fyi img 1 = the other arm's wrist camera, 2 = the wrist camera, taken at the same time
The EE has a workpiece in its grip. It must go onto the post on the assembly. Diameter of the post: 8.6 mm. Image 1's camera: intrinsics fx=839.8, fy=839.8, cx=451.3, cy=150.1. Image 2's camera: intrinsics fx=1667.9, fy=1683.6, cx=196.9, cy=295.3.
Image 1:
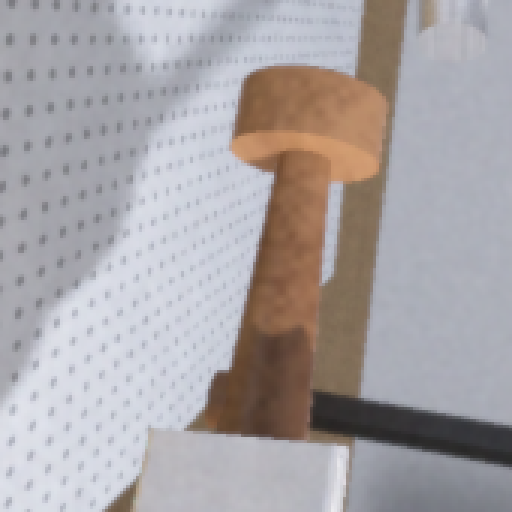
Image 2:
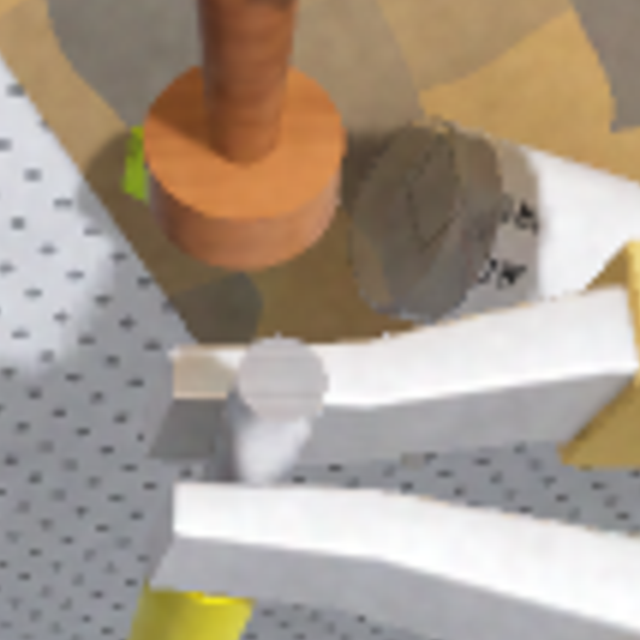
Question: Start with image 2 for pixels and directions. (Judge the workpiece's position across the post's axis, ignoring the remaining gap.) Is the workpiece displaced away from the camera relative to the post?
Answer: Yes

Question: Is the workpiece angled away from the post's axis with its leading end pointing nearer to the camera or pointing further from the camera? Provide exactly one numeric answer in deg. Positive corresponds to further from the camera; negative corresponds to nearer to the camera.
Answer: -3

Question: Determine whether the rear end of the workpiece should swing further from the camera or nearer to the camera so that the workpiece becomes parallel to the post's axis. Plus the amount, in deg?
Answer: 3 deg nearer

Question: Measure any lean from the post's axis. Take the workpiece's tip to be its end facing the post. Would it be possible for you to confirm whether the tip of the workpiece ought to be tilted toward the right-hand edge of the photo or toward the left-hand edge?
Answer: It ought to be tilted toward the left-hand edge.

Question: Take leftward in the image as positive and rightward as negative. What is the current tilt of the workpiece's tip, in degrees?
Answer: -8°
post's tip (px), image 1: [451, 43]
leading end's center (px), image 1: [315, 95]
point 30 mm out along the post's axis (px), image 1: [451, 279]
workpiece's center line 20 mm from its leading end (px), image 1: [290, 254]
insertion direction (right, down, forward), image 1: [0.00, -0.89, 0.45]
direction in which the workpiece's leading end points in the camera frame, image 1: [0.09, -0.93, 0.34]
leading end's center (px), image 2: [242, 189]
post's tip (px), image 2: [282, 379]
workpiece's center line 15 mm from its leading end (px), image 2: [244, 87]
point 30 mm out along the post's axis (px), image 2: [344, 220]
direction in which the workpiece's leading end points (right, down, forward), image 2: [0.01, 0.52, 0.86]
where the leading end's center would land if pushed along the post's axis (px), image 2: [234, 216]
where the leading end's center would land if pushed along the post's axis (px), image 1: [318, 59]
